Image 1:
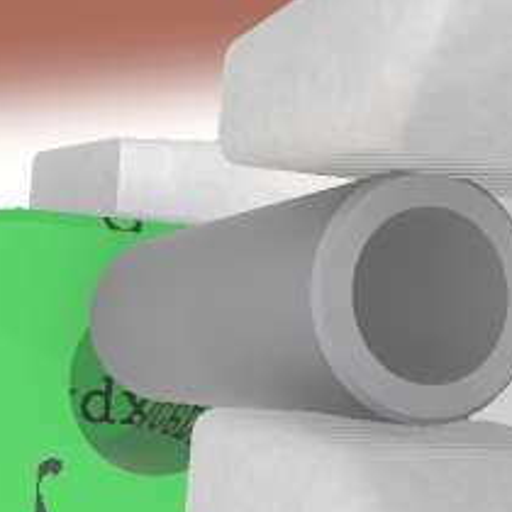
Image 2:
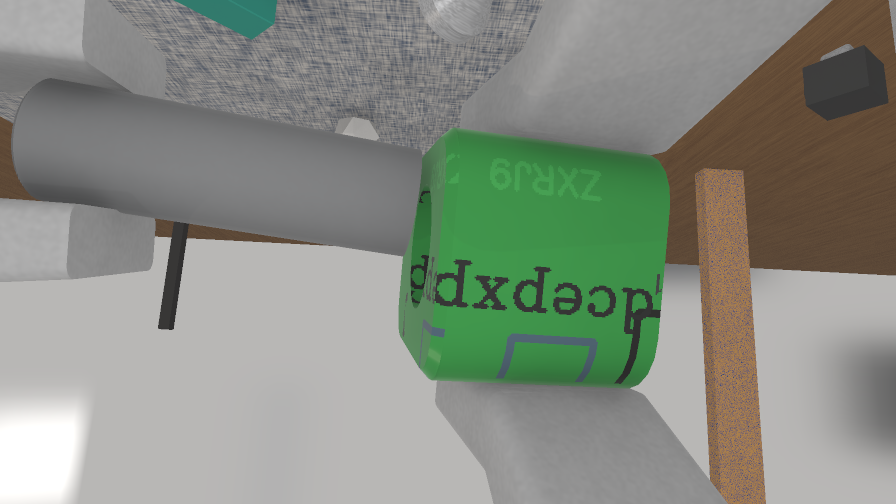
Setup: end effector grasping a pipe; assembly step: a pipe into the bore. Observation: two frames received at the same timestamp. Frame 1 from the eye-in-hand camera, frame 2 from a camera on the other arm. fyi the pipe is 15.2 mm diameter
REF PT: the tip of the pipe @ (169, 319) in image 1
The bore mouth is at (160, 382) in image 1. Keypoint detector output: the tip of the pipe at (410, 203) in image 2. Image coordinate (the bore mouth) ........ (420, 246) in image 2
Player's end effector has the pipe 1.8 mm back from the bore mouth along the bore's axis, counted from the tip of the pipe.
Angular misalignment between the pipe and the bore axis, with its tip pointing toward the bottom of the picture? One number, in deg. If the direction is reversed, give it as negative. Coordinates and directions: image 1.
4

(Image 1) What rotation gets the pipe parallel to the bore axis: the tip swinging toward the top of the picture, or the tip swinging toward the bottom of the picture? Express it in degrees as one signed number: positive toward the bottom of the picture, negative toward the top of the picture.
-4
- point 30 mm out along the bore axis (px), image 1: (297, 417)
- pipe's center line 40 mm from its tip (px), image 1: (382, 299)
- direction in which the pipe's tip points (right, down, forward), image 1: [-0.37, 0.05, 0.93]
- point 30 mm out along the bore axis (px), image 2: (192, 225)
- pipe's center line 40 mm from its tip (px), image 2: (101, 149)
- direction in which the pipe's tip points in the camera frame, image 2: [0.97, 0.15, 0.19]
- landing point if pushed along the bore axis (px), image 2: (423, 204)
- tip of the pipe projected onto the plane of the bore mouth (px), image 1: (162, 318)
